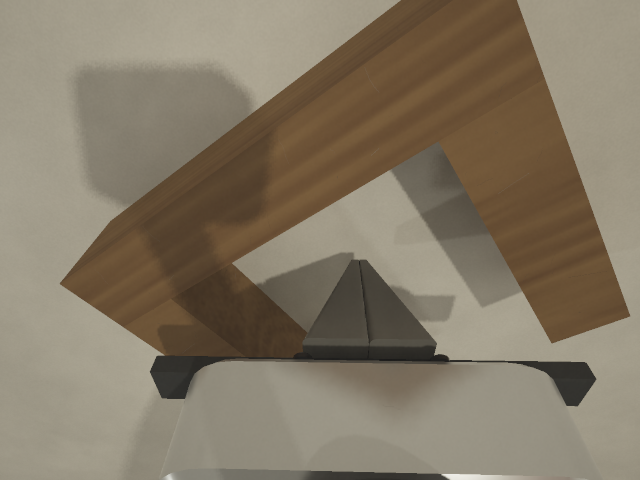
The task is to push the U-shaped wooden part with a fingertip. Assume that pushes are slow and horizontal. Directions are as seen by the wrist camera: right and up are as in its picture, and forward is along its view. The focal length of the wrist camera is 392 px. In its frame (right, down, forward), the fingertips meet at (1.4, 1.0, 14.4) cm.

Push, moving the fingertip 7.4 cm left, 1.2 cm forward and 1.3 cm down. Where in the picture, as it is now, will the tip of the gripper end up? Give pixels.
(171, 298)

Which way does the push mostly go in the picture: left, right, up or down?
left

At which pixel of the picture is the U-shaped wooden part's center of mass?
(324, 239)

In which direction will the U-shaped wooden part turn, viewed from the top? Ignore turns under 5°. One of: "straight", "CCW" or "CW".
CW

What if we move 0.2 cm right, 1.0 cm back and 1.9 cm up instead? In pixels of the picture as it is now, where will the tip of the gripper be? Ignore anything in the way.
(368, 213)
